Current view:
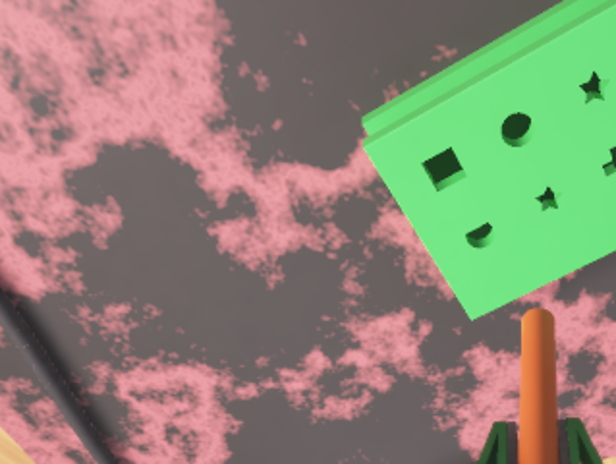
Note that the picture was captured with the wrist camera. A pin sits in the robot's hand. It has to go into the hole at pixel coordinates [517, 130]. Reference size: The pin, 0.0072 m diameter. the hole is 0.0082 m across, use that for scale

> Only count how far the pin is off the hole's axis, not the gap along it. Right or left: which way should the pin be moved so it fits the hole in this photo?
right
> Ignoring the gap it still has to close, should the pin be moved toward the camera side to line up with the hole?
Yes
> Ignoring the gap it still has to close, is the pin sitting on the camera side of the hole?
No
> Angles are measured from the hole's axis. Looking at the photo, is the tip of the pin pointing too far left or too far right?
It's pointing too far right.
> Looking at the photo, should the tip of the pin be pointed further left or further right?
It should be pointed further left.
